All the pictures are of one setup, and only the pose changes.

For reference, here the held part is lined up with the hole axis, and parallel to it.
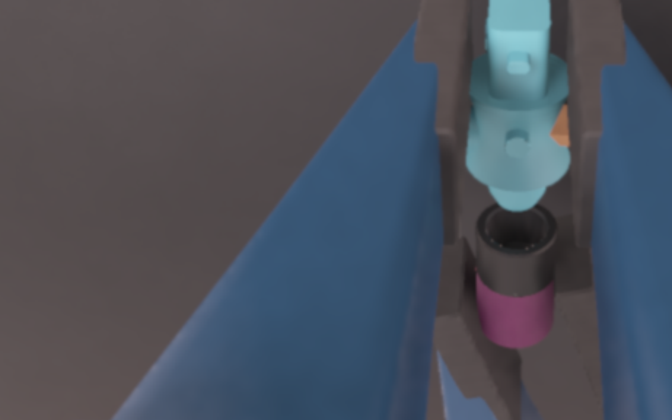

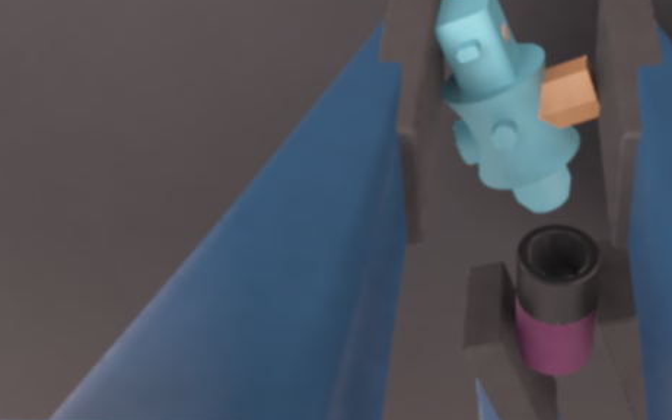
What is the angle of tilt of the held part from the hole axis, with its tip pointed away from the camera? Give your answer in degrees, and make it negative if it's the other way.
-7
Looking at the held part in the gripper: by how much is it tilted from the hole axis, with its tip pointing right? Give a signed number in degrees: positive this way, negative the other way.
23
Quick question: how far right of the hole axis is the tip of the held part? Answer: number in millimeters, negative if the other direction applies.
-2.2
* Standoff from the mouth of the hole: 12.9 mm

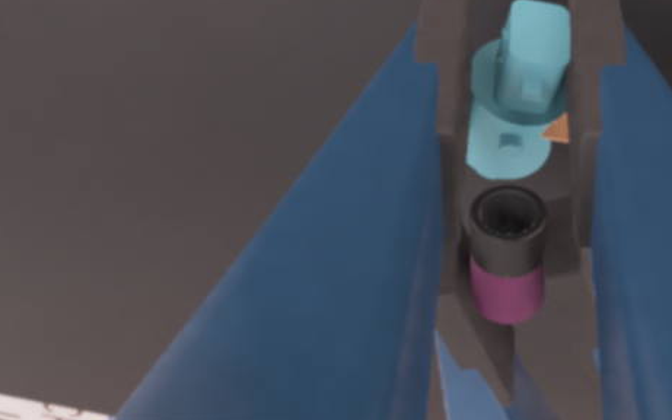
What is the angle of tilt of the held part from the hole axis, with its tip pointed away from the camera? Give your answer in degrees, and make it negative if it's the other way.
15
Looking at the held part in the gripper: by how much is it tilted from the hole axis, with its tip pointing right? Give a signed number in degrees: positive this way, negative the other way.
-12
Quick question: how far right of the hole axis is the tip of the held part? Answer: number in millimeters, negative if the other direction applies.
-3.1
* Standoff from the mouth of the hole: 11.0 mm

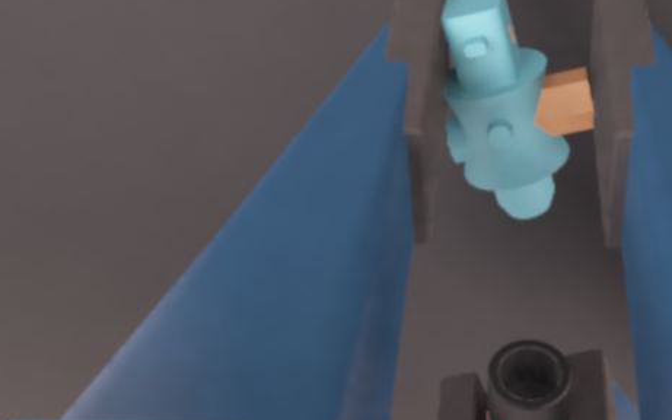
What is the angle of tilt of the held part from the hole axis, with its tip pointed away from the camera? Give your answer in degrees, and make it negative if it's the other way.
-9
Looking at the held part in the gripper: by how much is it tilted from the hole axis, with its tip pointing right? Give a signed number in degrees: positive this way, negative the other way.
15
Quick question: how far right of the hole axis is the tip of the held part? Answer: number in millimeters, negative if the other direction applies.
-0.7
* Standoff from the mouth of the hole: 28.9 mm

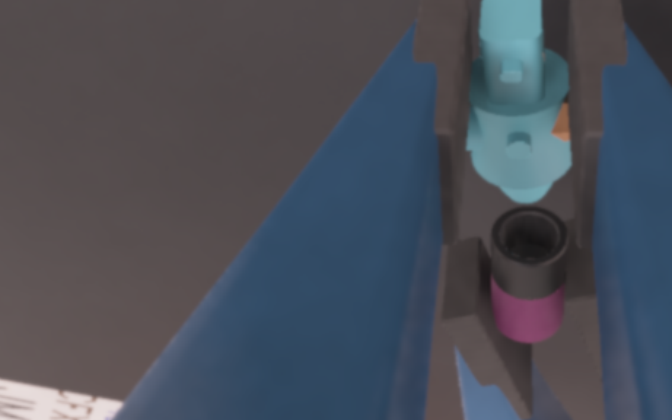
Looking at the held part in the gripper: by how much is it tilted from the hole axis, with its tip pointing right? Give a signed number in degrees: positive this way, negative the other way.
4
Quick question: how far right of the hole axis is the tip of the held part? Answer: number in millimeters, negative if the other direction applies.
-0.8
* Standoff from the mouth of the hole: 14.7 mm

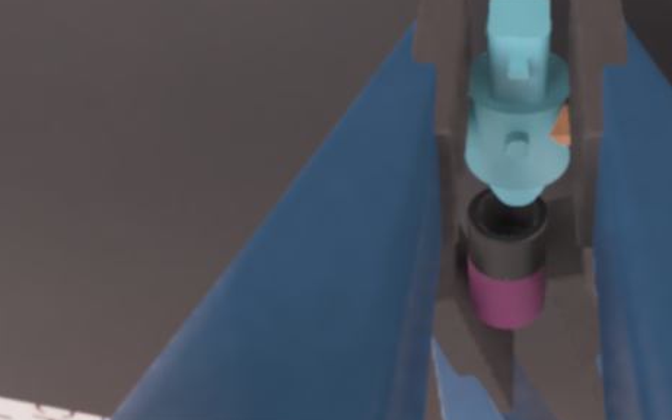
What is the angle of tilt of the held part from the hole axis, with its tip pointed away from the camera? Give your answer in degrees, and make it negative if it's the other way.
0
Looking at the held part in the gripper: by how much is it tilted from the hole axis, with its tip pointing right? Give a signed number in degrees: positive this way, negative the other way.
0
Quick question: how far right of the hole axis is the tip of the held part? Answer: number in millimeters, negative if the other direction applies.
1.6
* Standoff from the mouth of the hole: 5.5 mm

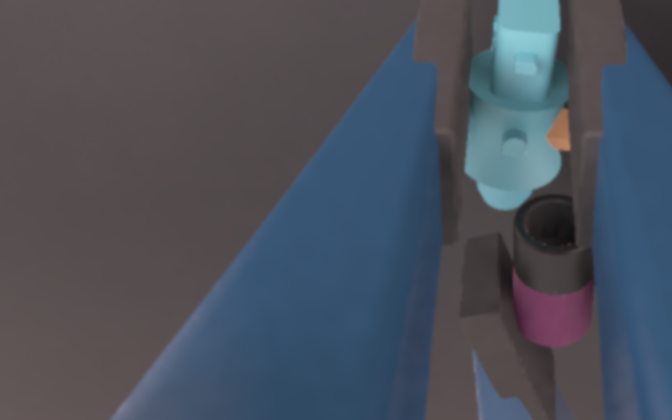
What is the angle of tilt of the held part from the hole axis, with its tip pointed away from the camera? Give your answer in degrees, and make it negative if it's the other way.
-1
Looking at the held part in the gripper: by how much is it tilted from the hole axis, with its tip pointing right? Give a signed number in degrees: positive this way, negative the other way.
-6
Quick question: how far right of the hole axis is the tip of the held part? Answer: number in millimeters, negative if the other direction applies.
-9.4
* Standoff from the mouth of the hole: 2.9 mm

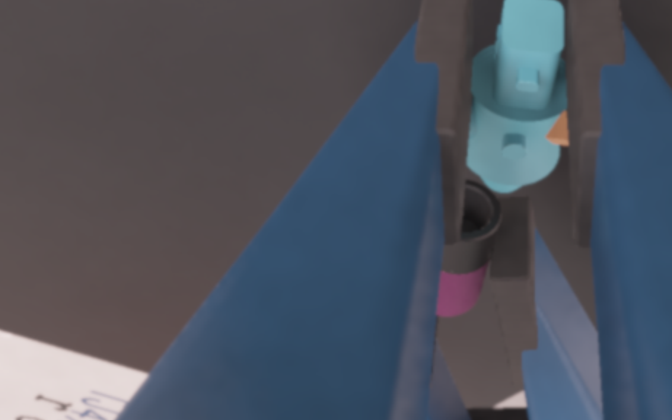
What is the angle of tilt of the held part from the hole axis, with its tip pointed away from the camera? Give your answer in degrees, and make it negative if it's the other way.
5
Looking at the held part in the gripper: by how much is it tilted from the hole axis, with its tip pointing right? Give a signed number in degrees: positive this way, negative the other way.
3
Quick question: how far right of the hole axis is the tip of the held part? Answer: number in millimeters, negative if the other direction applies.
5.5
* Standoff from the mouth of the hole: 8.0 mm
